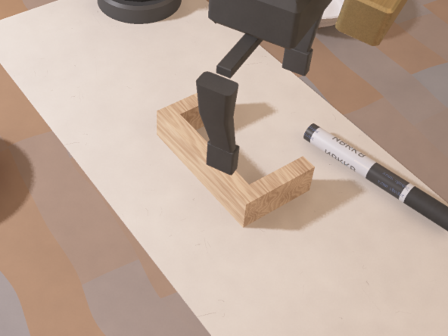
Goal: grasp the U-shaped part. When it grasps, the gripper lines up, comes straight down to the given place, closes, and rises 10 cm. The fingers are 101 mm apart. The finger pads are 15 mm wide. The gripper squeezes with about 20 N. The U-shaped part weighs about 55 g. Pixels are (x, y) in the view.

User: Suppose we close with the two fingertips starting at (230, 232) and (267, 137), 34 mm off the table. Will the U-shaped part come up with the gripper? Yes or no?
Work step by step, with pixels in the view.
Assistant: Way in: clear.
Between the pads: nothing. They close 6 mm short of it.
Answer: No
